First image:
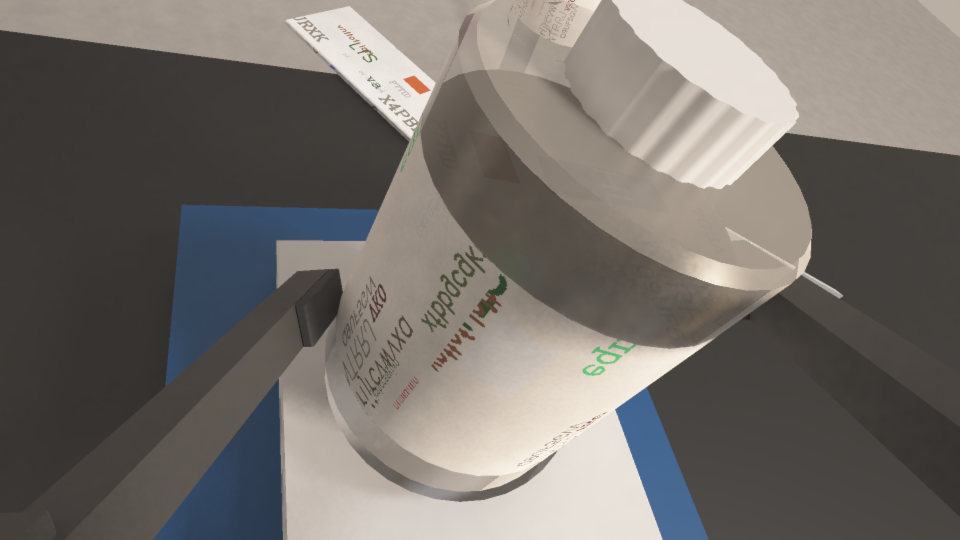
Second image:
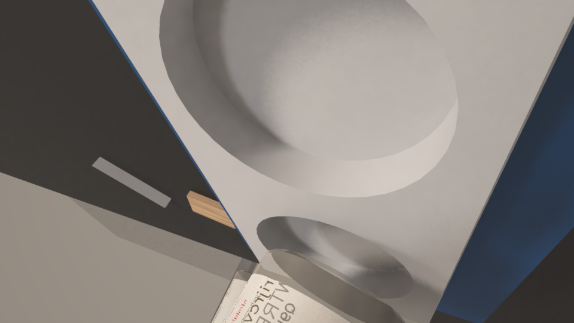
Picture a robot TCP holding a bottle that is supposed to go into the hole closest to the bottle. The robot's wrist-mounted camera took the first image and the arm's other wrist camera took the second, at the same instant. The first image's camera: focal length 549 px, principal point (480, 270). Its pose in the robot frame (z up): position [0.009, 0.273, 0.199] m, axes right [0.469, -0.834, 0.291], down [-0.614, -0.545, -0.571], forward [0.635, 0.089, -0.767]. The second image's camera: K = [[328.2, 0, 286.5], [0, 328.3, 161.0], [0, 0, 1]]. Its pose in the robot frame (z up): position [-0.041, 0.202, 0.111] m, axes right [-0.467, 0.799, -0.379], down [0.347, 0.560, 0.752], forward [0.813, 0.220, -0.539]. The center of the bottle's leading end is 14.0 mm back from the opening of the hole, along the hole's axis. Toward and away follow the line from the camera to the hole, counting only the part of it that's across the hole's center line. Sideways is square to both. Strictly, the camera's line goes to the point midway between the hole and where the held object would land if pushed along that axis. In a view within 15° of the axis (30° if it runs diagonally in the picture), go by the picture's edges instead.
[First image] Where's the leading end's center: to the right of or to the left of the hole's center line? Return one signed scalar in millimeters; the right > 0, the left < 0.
-2.0
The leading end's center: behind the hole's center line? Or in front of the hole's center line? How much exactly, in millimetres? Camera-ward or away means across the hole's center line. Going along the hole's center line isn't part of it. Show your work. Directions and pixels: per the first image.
The first image: leading end at (448, 366), hole at (455, 367)
The second image: leading end at (333, 290), hole at (329, 261)
Let g be the gap along the axis, d the offset away from the first image's camera, and s the offset to the right in the first image
s ≈ -2.0 mm
In the first image it looks -0.7 mm out along the axis: 0.5 g + 0.87 d + 0.01 s = -0.7
In the second image it looks 10.7 mm out along the axis: 0.94 g + 0.31 d - 0.15 s = 10.7
Solving: g = 14.0 mm, d = -8.8 mm
=> In front, 8.8 mm
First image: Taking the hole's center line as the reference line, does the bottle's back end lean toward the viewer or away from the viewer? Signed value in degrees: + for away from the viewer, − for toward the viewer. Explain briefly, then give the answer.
If it were straight, the bottle would be seen about 30° from end-on
It's seen about 37° from end-on
Its back end leans 37 - 30 = 7° away from the viewer, so its leading end points toward the viewer
=> +7
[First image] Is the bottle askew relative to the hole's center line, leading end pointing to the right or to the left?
Left
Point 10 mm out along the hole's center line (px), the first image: (464, 352)
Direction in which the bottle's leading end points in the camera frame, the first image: [-0.42, 0.59, 0.69]
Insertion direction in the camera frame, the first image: [-0.29, 0.57, 0.77]
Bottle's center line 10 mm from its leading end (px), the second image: (322, 313)
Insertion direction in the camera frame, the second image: [0.38, -0.75, 0.54]
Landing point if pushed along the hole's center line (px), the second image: (342, 260)
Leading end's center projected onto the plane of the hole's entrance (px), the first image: (436, 387)
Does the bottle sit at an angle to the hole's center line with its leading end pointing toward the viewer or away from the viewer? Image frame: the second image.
Toward
